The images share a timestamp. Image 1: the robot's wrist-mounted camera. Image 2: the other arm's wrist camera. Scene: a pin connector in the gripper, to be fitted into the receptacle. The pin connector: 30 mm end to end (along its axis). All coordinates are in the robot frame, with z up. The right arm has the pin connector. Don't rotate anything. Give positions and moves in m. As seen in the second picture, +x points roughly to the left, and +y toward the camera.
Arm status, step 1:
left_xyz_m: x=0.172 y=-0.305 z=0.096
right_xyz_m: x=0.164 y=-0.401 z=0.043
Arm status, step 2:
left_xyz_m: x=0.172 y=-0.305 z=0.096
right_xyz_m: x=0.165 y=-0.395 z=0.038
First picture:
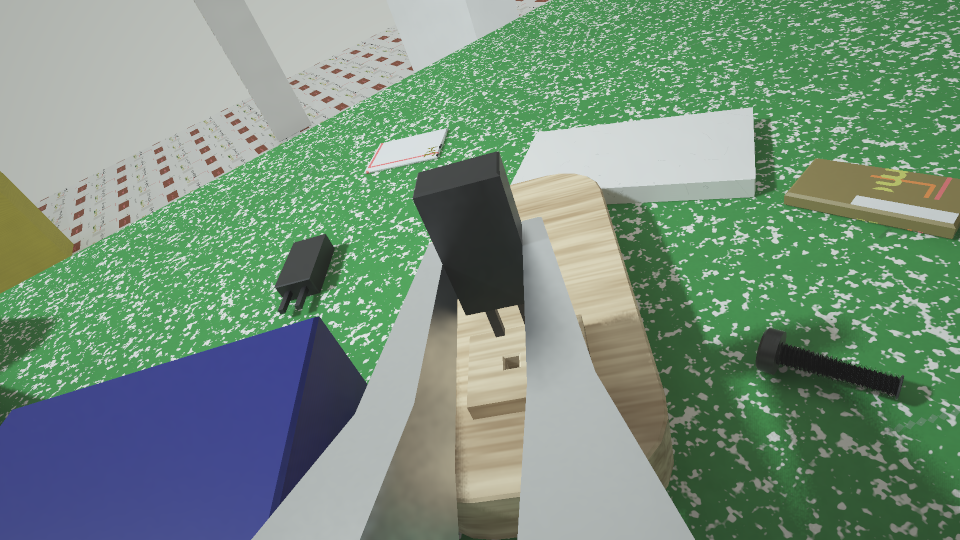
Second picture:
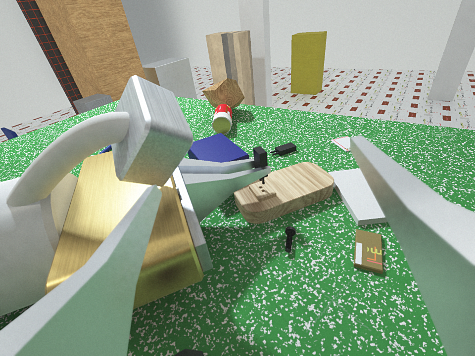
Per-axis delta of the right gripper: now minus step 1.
x=0.001 y=0.006 z=-0.005

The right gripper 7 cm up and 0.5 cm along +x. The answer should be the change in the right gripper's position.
x=0.005 y=0.000 z=0.070
